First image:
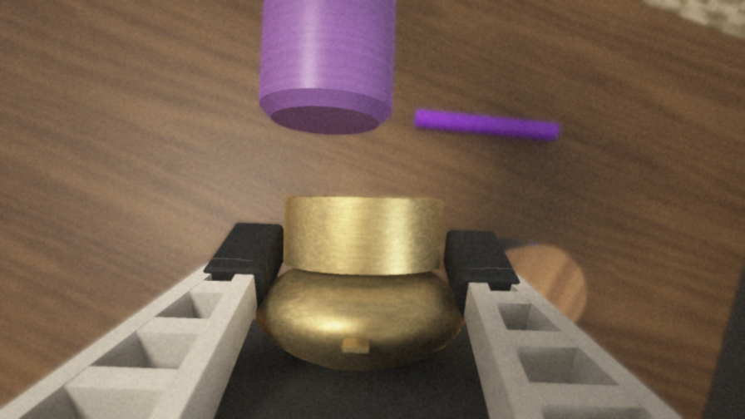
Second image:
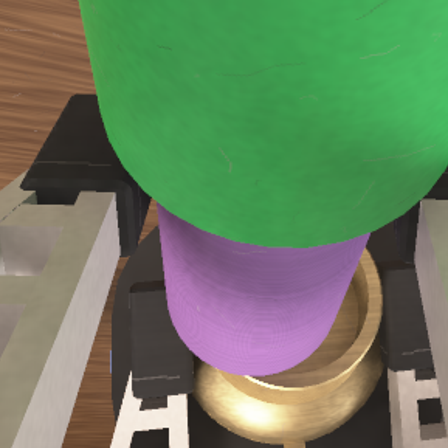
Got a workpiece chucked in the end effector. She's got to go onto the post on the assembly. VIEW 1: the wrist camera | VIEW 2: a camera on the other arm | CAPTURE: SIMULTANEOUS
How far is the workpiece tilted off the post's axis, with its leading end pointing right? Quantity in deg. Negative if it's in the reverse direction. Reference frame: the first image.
-1
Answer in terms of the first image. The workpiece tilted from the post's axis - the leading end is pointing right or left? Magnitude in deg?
1 deg left
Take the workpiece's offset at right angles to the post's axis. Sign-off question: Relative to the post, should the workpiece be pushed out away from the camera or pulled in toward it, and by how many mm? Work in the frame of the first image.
In toward the camera, 3.4 mm
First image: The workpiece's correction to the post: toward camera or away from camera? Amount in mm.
Toward camera, 3.4 mm.
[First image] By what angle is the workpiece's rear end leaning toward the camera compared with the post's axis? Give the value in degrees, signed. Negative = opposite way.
-3
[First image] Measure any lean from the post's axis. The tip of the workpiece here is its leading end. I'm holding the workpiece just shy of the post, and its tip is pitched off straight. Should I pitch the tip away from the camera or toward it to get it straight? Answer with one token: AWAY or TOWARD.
AWAY
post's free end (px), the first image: (325, 122)
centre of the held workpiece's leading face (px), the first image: (363, 198)
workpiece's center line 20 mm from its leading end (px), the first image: (360, 311)
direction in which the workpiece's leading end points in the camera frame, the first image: [0.02, -1.00, 0.00]
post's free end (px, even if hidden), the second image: (252, 291)
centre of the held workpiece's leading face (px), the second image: (291, 291)
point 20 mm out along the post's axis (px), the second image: (246, 338)
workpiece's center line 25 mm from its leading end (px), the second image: (279, 334)
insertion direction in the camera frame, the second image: [0.09, -0.59, -0.80]
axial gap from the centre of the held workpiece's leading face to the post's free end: 12.4 mm
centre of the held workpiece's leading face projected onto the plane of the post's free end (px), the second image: (299, 258)
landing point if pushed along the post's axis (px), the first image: (366, 129)
